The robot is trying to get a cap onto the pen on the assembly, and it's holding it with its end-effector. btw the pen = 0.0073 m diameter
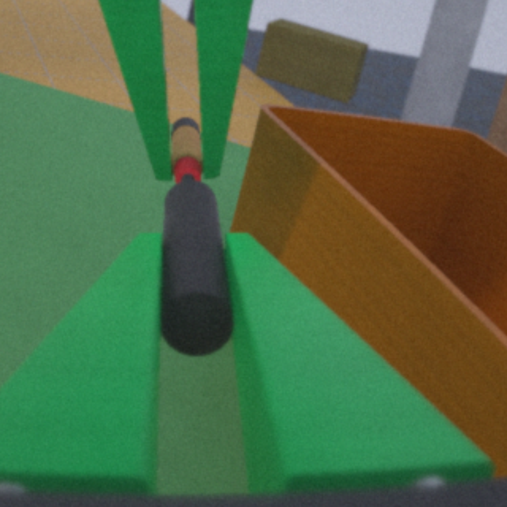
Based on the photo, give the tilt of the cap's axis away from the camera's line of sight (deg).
21

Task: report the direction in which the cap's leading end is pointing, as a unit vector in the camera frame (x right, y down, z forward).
[-0.01, -0.34, 0.94]

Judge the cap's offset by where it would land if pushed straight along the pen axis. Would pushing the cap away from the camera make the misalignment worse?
No

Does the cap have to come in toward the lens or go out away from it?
out

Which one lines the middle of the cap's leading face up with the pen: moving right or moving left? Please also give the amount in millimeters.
0.3 mm left

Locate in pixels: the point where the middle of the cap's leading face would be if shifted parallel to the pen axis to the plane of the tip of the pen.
[188, 174]

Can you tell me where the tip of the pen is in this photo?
[188, 187]

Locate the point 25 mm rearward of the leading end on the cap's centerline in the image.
[193, 249]

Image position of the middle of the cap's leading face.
[190, 204]

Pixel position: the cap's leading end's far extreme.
[191, 228]
